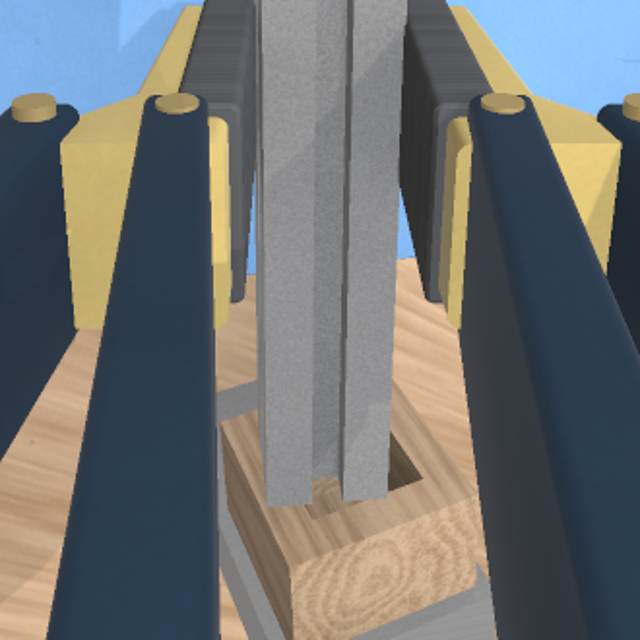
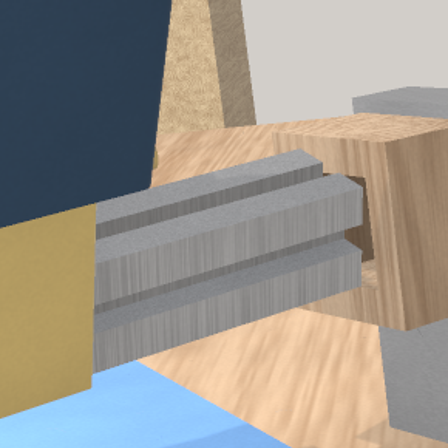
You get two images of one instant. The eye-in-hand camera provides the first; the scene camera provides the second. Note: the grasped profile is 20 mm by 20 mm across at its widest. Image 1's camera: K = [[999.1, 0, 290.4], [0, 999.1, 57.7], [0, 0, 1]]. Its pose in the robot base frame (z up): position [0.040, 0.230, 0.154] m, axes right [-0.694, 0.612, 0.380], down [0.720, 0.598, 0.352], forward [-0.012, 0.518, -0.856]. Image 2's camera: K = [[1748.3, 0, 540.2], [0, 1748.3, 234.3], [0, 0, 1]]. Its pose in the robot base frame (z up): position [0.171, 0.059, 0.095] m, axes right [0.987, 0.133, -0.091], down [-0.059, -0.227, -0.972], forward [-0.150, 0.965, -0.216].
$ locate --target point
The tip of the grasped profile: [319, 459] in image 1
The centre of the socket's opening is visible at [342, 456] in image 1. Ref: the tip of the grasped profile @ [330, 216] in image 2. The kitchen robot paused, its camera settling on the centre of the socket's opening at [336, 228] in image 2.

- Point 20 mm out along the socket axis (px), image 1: [340, 368]
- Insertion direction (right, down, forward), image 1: [0.04, 0.92, 0.40]
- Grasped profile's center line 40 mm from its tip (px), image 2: [135, 274]
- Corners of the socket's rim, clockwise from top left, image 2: [296, 169], [365, 177], [378, 290], [310, 277]
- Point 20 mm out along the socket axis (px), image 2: [248, 252]
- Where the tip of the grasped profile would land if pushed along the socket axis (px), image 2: [354, 210]
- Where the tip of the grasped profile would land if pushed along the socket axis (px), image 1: [320, 483]
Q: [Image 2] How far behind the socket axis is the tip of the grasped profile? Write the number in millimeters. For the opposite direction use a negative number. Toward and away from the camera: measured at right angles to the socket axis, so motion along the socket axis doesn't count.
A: -7
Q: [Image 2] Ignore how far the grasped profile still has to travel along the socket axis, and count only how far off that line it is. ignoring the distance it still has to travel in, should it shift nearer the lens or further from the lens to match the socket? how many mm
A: further from the lens, 7 mm
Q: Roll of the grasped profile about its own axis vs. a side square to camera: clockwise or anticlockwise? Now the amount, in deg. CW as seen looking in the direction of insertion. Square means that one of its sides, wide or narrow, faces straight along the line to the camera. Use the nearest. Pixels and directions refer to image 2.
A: Clockwise, 31°
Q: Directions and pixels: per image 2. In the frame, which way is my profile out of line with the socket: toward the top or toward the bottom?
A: top
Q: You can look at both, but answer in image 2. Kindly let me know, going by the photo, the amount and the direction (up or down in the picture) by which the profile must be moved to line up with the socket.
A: Down, 2 mm
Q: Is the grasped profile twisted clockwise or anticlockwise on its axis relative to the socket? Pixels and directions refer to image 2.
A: Clockwise
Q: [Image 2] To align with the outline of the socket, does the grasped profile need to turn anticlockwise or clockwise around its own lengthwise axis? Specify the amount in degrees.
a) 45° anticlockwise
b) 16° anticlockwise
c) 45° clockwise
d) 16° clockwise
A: b
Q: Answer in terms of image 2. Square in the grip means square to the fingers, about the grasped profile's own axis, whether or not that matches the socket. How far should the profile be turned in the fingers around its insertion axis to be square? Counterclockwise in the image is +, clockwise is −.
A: -6°
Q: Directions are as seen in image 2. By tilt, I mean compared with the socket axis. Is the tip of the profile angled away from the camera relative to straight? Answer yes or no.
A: no
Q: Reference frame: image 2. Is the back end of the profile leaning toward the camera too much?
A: No
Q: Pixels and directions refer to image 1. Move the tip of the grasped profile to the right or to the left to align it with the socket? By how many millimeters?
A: Right, 4 mm
